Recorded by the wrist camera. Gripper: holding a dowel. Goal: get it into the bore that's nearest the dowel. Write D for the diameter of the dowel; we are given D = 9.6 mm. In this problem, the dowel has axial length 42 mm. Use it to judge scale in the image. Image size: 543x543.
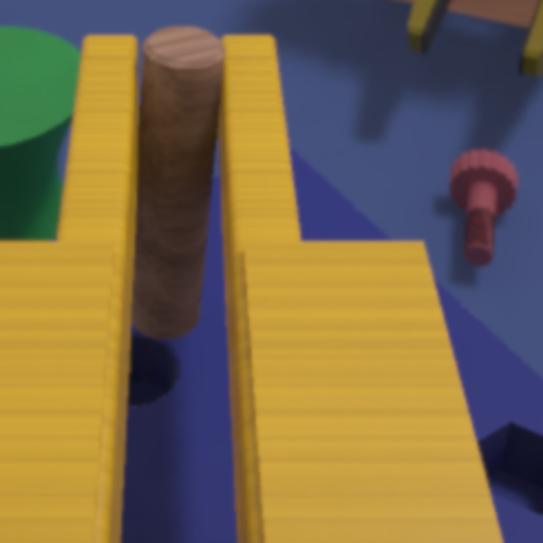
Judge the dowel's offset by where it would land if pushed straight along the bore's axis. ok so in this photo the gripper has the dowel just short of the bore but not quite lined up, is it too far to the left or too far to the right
too far to the right

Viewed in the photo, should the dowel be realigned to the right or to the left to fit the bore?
Left

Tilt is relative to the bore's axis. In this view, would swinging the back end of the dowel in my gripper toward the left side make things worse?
No

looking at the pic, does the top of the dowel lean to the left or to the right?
right

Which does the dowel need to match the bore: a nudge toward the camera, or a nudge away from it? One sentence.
It needs a nudge toward the camera.

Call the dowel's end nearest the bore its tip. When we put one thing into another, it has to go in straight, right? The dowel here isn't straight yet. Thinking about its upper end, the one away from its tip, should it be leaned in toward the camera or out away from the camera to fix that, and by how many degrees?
In toward the camera, 3 degrees.

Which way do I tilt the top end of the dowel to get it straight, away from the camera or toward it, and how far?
Toward the camera, 3 degrees

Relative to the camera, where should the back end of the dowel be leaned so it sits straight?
Toward the camera
